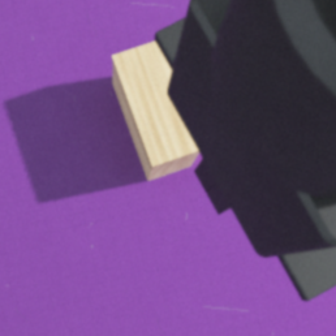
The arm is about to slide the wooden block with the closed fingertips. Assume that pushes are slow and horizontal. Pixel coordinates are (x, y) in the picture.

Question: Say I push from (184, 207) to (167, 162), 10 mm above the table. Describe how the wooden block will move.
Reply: It slides along with almost no turn.

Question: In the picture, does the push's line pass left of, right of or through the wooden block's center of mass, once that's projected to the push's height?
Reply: Through it

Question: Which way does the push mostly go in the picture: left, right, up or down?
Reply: up
